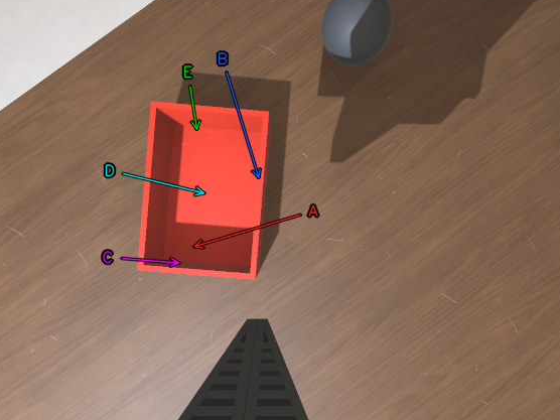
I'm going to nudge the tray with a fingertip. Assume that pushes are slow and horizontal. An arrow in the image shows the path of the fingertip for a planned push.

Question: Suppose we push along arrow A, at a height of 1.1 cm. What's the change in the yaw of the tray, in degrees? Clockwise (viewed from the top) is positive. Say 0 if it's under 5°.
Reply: 43
